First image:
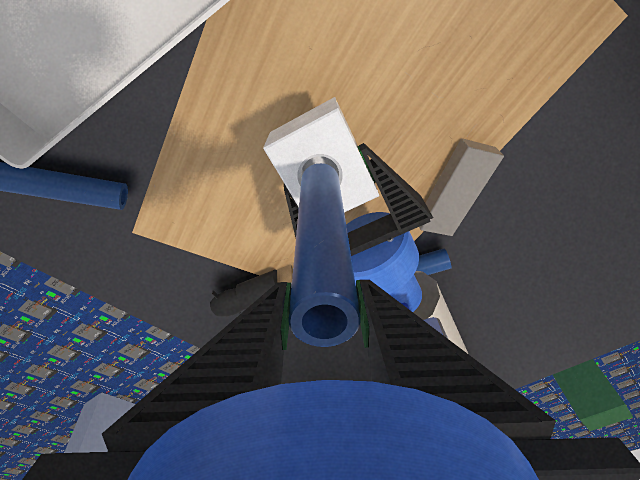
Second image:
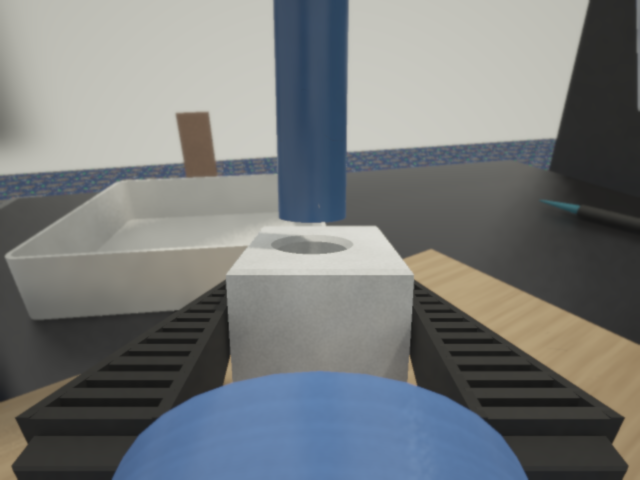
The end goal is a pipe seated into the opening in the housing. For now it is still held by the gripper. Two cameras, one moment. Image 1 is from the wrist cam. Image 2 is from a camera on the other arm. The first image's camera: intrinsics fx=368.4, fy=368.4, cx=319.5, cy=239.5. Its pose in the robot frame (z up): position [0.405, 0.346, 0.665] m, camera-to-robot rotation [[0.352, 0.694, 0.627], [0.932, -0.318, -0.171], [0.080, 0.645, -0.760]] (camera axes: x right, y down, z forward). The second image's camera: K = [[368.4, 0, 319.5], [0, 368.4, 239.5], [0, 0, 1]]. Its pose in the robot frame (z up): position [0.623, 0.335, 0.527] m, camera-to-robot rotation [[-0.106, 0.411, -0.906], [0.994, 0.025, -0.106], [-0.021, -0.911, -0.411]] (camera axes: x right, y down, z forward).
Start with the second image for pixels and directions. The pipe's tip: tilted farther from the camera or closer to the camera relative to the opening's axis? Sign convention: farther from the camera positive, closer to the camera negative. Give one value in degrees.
0
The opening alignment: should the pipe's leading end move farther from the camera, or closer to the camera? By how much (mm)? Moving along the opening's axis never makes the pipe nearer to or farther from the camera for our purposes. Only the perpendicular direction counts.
0 mm
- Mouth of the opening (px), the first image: (320, 176)
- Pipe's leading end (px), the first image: (320, 181)
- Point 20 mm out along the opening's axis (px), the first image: (320, 189)
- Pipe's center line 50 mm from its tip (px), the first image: (321, 221)
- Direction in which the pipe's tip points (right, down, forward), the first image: [-0.01, -0.50, 0.87]
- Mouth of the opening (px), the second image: (312, 243)
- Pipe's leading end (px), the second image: (312, 216)
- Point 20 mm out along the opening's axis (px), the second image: (311, 181)
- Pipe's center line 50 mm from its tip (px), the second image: (311, 46)
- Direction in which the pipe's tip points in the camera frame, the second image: [0.00, 0.97, 0.23]
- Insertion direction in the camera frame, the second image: [0.00, 0.97, 0.23]
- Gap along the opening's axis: 9 mm
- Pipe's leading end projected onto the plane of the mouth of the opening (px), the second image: (312, 243)
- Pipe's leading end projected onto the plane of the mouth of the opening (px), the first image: (320, 176)
